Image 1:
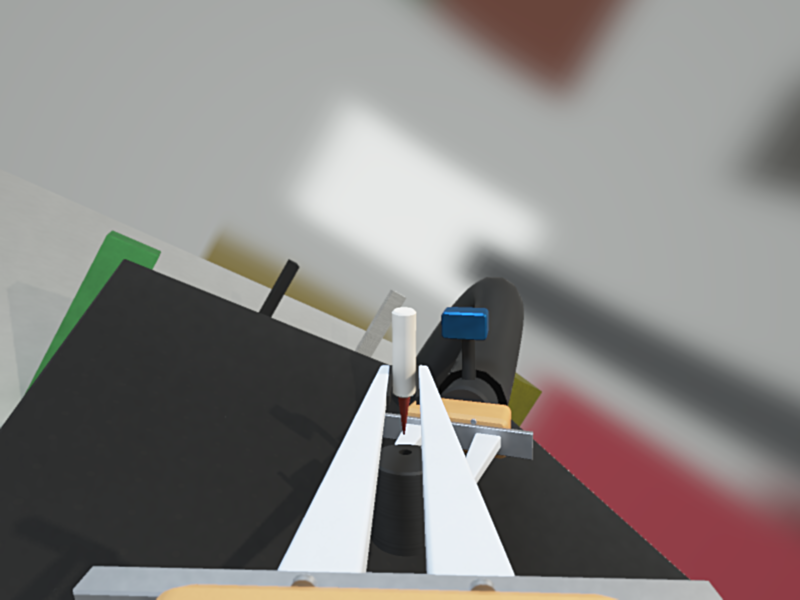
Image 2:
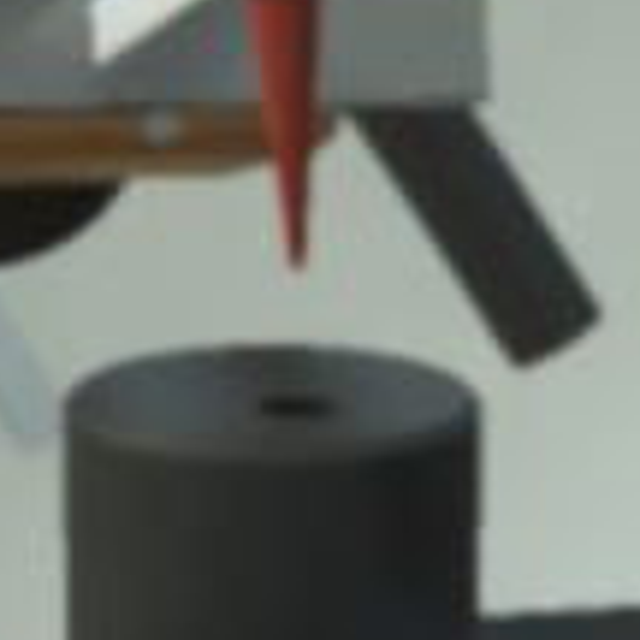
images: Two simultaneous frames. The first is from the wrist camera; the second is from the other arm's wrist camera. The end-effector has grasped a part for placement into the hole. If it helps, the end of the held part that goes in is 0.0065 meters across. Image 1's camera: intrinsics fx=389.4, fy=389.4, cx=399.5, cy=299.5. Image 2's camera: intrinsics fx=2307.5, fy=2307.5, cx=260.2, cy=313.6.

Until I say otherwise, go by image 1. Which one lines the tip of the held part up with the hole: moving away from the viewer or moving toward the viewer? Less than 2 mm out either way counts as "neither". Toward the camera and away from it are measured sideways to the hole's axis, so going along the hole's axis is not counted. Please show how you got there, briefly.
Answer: Image 1: leading end at (404, 434), hole at (405, 452)
Image 2: leading end at (297, 270), hole at (299, 407)
Let g be the gap along the axis, d the offset away from image 1's camera, and s the offset to the right in image 1
s ≈ -0.8 mm
In image 1 it looks 8.6 mm out along the axis: 0.92 g + 0.39 d = 8.6
In image 2 it looks 11.3 mm out along the axis: 0.97 g - 0.25 d - 0.08 s = 11.3
Solving: g = 10.7 mm, d = -3.3 mm
So: Away
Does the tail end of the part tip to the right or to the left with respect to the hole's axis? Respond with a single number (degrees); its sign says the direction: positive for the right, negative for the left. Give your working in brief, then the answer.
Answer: Leading end at (404, 434)
50 mm back along its center line: (404, 343)
If it were straight, that would be at (405, 338)
The difference has a component of 1.7 px to the left
At about 2.0 px/mm, that's 1.7 / 2.0 = 0.8 mm
Its tail end leans asin(0.8 / 50) = 1° that way, so its leading end points to the right
So: -1
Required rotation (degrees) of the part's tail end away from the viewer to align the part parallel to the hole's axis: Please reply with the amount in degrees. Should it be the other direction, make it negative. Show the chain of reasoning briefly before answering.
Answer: If it were straight, the part would be seen about 69° from end-on
It's seen about 56° from end-on
Its tail end leans 69 - 56 = 13° toward the viewer, so its leading end points away from the viewer
So: 13
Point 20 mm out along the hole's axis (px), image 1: (406, 414)
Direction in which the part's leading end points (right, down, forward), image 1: [0.00, 0.97, 0.25]
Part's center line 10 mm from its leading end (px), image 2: (292, 149)
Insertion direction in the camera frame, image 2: [0.00, 0.98, 0.22]
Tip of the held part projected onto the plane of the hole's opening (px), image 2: (297, 396)
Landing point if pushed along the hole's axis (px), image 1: (403, 454)
